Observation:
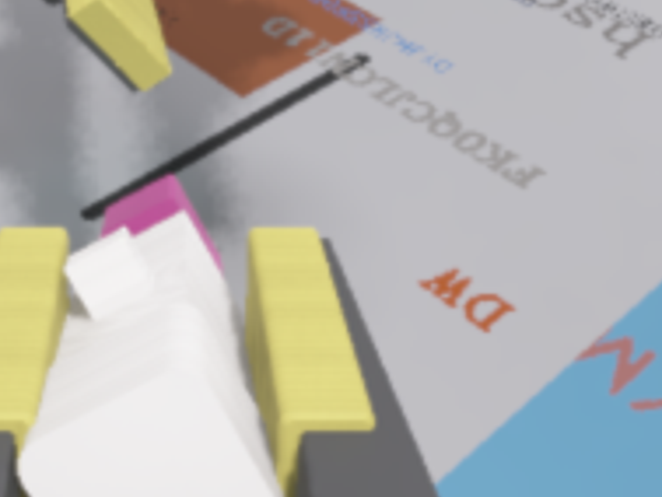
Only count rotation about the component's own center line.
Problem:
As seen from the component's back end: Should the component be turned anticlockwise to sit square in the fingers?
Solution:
no
